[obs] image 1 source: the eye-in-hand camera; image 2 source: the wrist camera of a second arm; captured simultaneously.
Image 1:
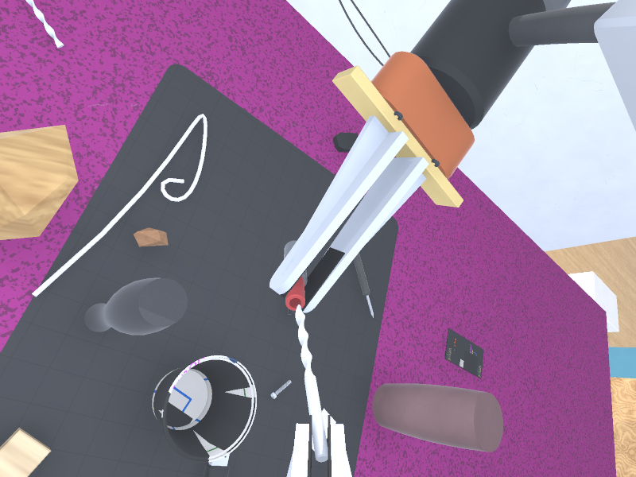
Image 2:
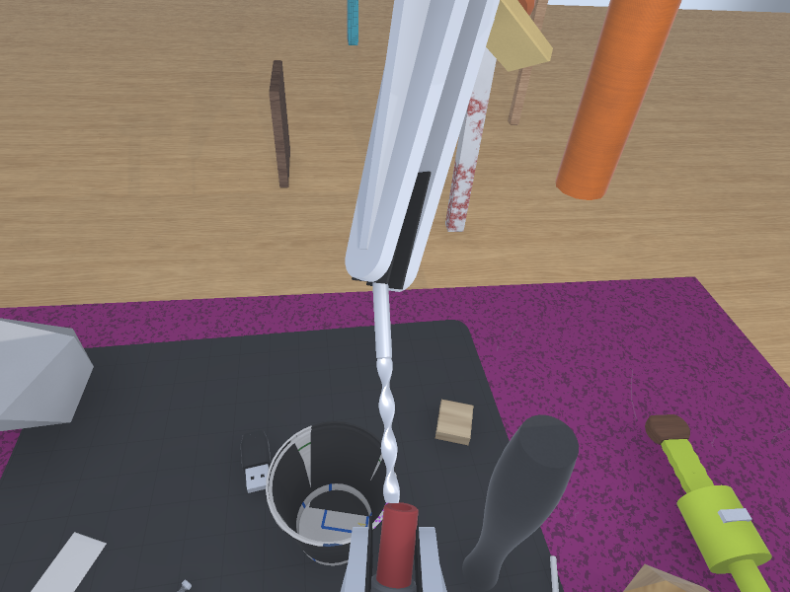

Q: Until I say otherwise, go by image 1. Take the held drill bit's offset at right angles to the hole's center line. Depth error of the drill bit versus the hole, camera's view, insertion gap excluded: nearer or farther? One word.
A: farther
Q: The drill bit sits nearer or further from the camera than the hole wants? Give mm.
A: Further, 2.0 mm.
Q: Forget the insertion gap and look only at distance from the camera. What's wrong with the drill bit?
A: Too far from the camera.
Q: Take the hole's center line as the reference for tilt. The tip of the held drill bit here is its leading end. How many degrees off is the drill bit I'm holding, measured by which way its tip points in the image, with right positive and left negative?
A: -5°
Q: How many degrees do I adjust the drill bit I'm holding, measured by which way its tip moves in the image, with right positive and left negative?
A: 5°
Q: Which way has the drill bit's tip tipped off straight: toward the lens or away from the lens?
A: Toward the lens, by 8°.
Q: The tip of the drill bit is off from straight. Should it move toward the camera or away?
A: away
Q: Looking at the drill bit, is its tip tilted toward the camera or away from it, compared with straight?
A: toward
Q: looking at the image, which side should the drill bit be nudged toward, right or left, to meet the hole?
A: left
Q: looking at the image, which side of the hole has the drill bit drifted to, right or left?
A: right
